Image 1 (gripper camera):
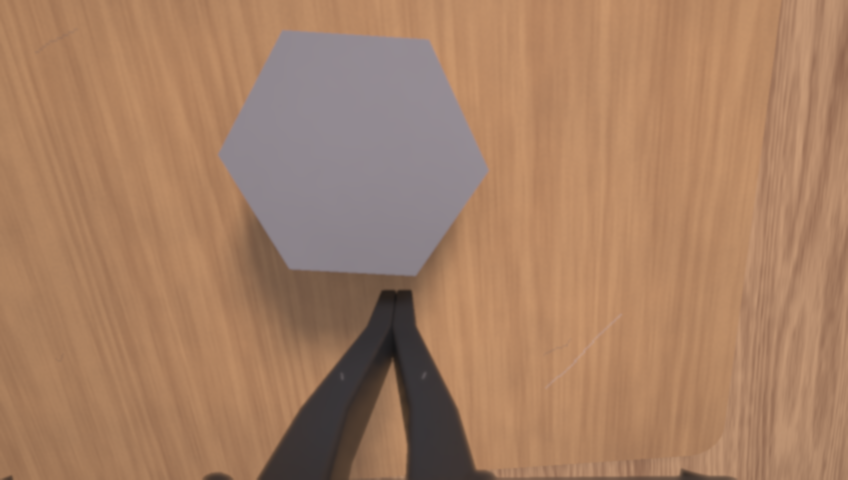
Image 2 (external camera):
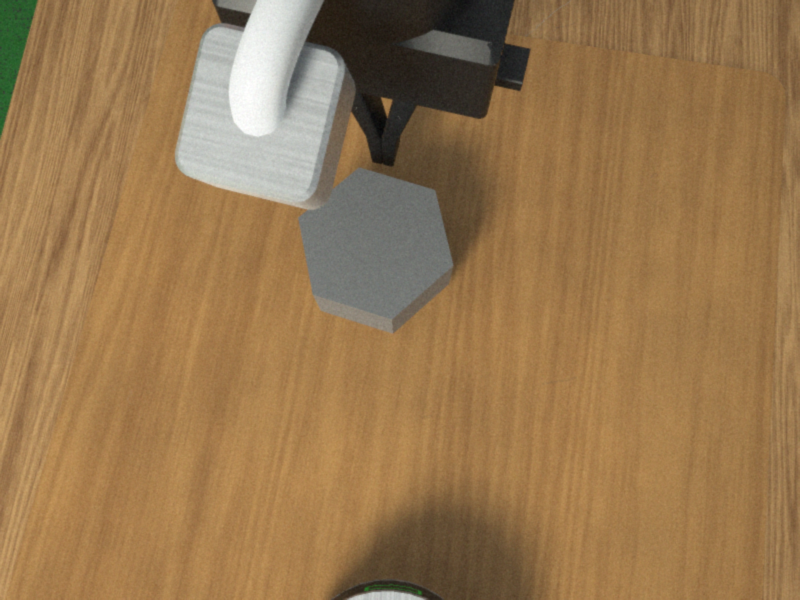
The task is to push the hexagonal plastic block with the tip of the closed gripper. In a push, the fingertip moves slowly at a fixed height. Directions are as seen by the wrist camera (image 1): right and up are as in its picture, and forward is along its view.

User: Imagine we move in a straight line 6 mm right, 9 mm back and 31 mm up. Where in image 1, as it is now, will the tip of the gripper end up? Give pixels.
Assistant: (413, 220)

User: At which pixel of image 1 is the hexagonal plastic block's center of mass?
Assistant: (362, 156)

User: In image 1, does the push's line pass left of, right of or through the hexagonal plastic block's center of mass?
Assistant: Right of it

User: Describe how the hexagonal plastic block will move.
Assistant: It slides, and turns counterclockwise by about 15° (seen from above).
